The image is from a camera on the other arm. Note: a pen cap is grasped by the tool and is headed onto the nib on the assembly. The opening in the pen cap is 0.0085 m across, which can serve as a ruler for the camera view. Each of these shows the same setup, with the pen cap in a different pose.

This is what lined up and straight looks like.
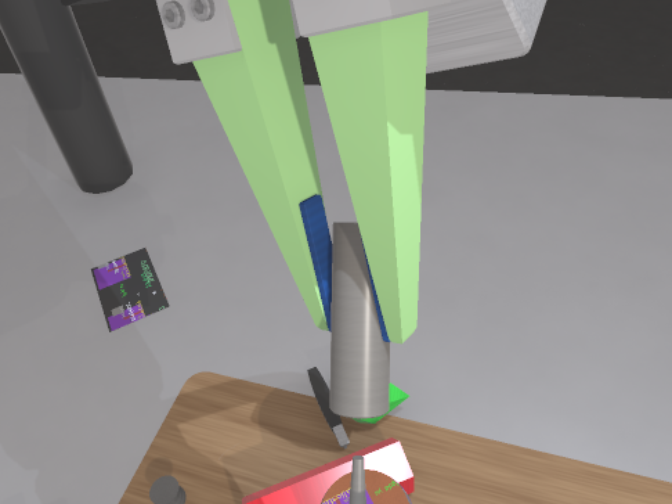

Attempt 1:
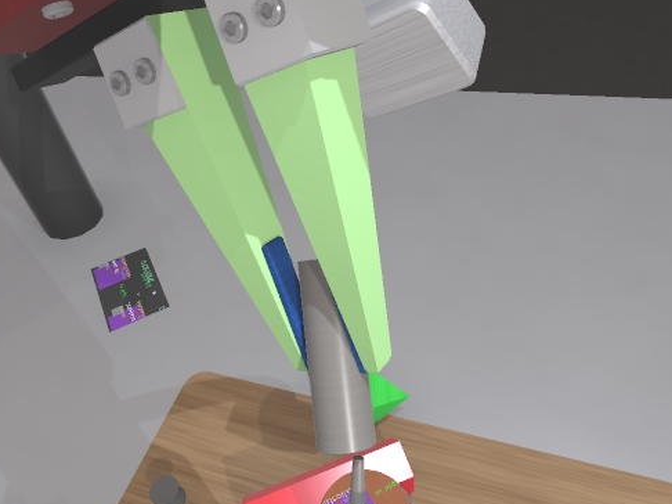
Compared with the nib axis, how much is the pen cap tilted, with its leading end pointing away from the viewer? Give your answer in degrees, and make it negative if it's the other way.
-5

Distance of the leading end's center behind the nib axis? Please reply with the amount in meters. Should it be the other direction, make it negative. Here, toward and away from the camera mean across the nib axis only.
-0.0010

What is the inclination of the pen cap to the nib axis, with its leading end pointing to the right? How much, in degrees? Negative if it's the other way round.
7
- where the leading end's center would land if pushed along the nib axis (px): (346, 459)
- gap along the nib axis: 0.0026 m

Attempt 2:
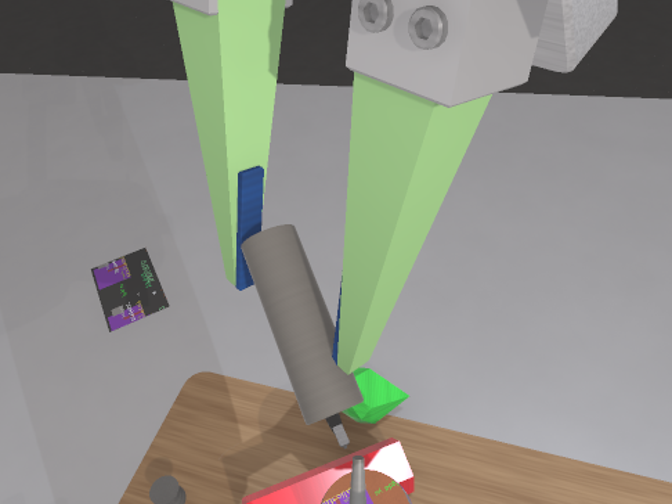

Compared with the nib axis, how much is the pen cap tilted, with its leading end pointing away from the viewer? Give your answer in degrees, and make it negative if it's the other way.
-17

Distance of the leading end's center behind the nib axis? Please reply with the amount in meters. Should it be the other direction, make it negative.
-0.0061

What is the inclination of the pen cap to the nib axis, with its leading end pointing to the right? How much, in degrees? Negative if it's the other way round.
23
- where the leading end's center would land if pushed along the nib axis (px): (334, 470)
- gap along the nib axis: 0.0106 m

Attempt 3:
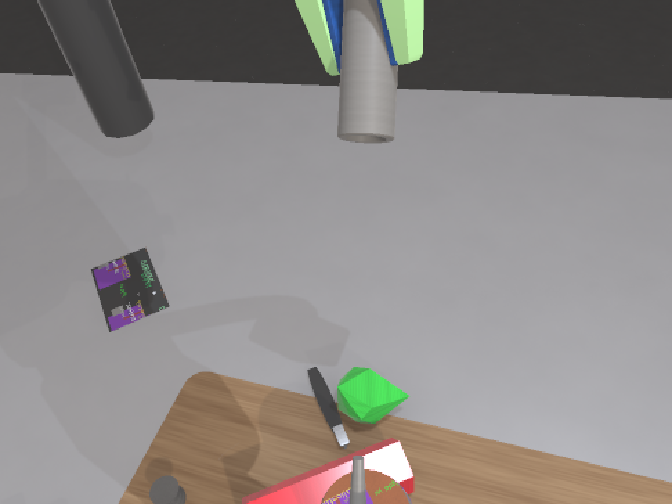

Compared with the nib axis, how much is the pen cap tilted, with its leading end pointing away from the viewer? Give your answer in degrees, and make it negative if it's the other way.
-2

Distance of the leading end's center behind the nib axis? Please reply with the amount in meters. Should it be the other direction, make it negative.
0.0033

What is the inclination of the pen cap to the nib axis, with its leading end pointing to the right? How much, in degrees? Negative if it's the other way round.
-2
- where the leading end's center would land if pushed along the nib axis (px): (360, 451)
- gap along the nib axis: 0.0629 m
